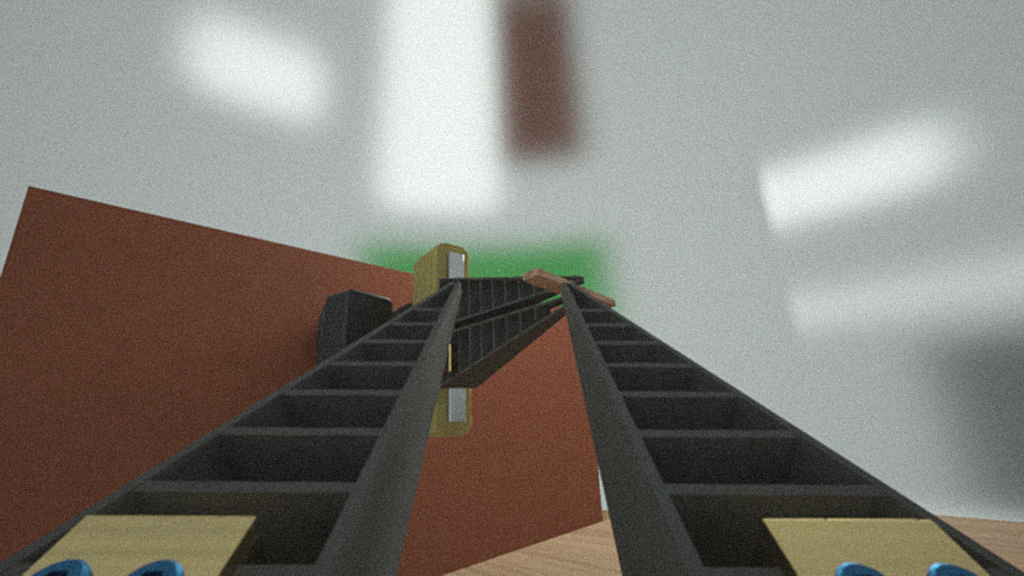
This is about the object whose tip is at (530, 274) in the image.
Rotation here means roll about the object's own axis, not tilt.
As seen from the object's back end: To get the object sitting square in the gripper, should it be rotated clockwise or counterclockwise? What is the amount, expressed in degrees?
9 deg counterclockwise

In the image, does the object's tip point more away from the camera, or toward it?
Toward
